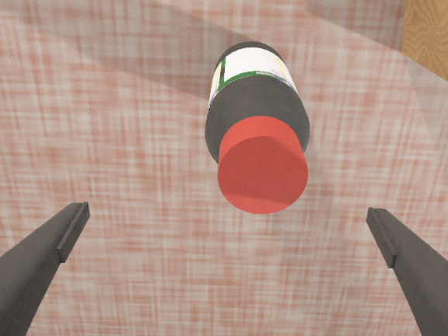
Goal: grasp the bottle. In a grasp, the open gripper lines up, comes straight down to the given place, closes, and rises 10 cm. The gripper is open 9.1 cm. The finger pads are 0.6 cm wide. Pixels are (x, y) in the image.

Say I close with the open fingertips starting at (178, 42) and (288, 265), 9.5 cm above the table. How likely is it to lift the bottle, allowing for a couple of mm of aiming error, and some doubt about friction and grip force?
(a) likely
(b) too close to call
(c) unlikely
b
